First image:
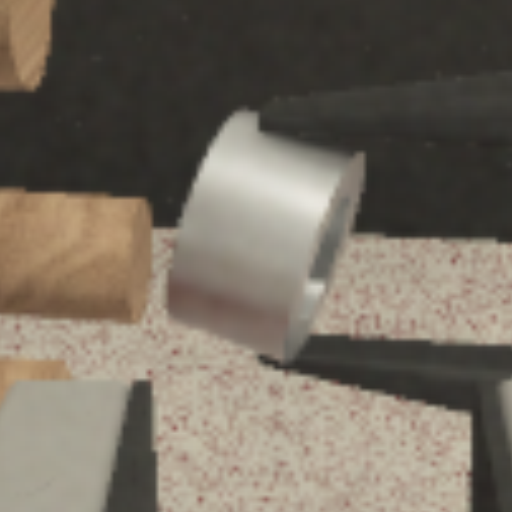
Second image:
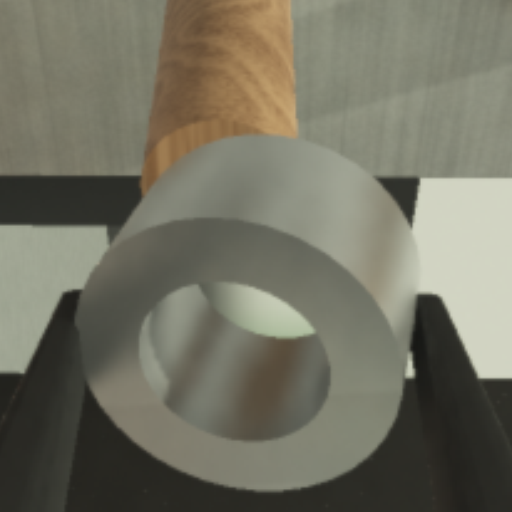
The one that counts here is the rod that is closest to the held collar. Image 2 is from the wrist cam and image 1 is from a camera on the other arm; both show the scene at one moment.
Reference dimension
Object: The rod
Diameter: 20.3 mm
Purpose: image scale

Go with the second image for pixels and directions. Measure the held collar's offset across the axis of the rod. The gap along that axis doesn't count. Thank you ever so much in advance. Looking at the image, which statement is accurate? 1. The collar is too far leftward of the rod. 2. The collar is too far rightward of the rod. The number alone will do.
2
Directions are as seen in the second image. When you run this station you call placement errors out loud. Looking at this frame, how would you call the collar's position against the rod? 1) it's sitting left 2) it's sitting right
2
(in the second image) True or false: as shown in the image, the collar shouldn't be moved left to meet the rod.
False
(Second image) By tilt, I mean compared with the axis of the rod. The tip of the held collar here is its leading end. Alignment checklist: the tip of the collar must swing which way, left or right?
left
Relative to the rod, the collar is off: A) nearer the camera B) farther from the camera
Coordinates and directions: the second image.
B
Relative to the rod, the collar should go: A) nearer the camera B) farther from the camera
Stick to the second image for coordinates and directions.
A
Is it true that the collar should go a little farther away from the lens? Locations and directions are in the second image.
No
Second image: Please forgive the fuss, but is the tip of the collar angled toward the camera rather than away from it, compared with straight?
No
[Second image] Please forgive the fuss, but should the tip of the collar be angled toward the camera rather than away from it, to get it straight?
Yes
